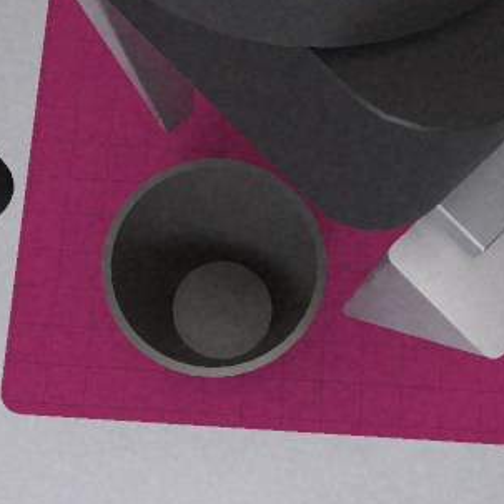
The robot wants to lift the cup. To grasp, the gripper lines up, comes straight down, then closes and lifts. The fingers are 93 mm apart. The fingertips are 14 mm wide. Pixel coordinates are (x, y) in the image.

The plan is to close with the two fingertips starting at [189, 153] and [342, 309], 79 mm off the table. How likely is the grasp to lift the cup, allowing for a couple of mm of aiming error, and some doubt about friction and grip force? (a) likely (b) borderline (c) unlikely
b
